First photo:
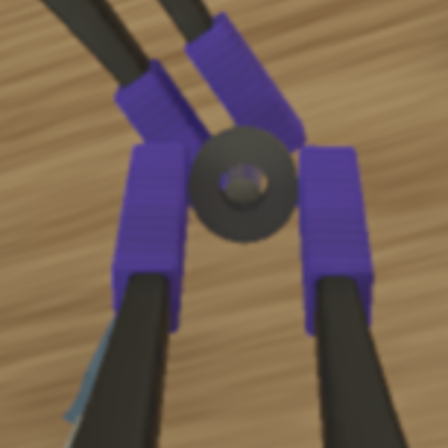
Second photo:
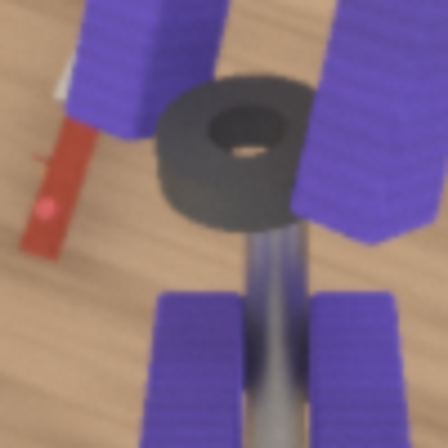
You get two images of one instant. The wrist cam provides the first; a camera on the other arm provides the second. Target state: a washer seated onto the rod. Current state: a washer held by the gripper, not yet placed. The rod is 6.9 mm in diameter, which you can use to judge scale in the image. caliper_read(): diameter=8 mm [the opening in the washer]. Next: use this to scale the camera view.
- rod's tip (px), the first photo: (243, 198)
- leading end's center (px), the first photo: (243, 179)
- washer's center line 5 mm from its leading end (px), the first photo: (243, 187)
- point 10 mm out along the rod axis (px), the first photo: (241, 217)
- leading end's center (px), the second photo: (250, 172)
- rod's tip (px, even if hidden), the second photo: (275, 173)
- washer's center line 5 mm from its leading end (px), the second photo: (248, 132)
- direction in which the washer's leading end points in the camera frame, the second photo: [0.04, 0.88, 0.47]
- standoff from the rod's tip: 2.5 mm
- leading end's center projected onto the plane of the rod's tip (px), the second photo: (251, 193)
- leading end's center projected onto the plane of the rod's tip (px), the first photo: (244, 175)
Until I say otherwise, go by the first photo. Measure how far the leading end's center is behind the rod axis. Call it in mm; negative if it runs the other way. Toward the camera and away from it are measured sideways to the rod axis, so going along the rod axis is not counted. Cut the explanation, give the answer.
-4.1
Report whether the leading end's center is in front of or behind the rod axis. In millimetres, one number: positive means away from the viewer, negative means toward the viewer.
-4.1
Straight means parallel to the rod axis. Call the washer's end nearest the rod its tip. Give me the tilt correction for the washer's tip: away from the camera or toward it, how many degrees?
Toward the camera, 3°
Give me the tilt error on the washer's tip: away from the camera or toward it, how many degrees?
Away from the camera, 3°
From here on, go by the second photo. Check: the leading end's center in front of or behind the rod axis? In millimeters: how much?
in front, 3.2 mm
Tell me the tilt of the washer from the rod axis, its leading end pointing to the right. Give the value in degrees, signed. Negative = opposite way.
2
